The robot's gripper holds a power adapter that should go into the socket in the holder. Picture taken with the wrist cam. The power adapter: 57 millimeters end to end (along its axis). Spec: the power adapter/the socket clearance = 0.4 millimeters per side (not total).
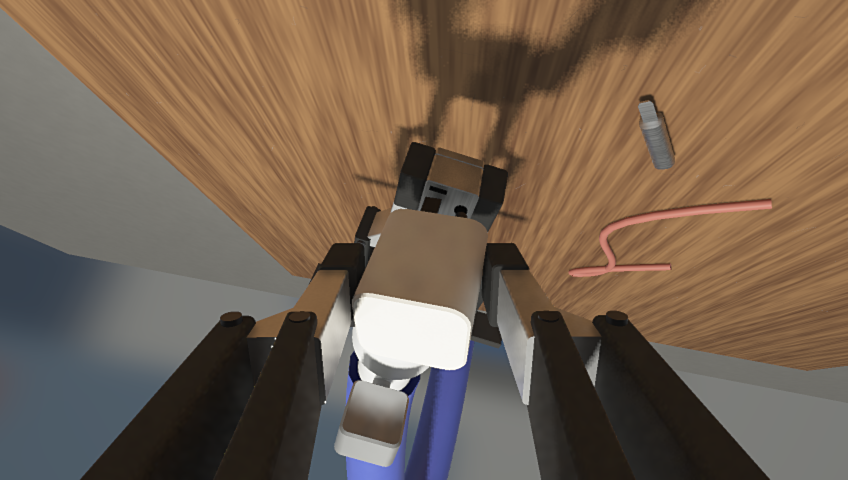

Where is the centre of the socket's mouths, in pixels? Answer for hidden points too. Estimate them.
(446, 206)
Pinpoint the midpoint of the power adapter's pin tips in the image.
(446, 213)
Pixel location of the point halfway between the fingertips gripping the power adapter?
(423, 271)
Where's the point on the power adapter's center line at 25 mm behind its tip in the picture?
(432, 259)
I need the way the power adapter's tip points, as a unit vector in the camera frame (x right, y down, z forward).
[0.23, -0.68, 0.70]
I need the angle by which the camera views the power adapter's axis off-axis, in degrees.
42
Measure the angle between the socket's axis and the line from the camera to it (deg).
39
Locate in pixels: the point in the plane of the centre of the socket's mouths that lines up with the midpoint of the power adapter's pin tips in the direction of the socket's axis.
(448, 203)
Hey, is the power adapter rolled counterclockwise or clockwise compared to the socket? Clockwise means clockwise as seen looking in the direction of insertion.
counterclockwise
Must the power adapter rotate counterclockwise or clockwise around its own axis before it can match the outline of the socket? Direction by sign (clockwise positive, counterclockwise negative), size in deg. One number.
+13
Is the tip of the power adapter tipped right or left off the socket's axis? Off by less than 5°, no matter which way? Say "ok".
ok
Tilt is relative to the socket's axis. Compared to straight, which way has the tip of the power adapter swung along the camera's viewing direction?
Toward the camera
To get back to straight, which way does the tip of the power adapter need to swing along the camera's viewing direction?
Away from the camera
